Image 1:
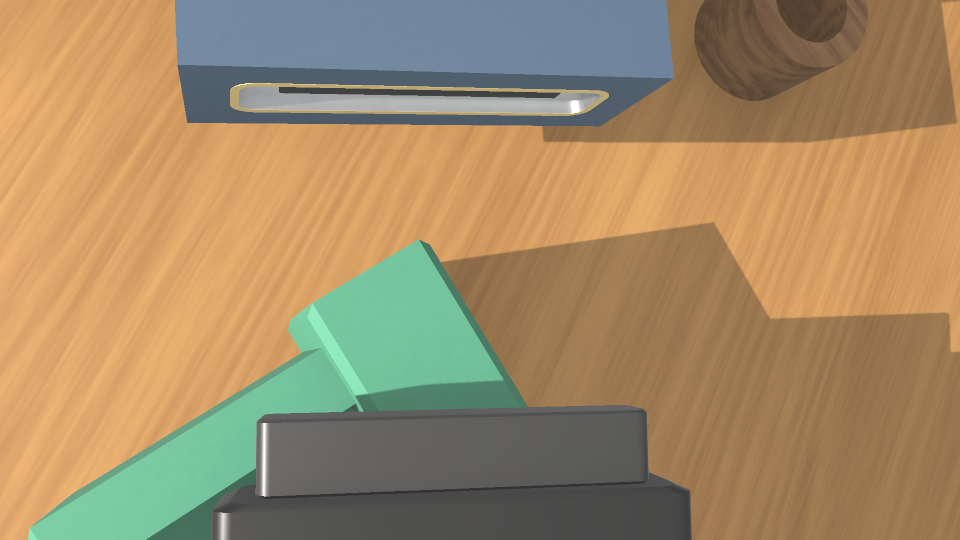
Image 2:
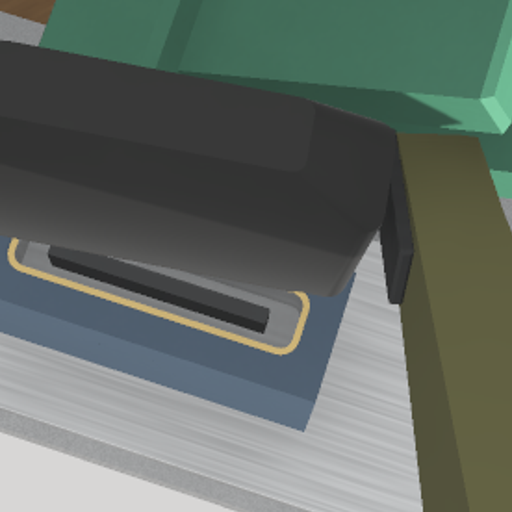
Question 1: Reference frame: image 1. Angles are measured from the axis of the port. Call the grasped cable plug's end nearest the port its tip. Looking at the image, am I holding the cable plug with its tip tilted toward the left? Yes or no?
No
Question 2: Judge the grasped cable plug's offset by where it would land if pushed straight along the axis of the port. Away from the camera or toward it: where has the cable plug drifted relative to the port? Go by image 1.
Toward it
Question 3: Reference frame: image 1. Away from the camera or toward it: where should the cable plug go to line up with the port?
Away from it
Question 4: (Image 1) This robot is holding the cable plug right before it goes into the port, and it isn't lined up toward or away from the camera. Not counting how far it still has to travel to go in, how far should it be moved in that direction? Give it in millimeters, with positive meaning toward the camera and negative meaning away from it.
-3 mm
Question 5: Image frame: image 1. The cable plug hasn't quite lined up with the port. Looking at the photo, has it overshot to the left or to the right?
It has overshot to the right.
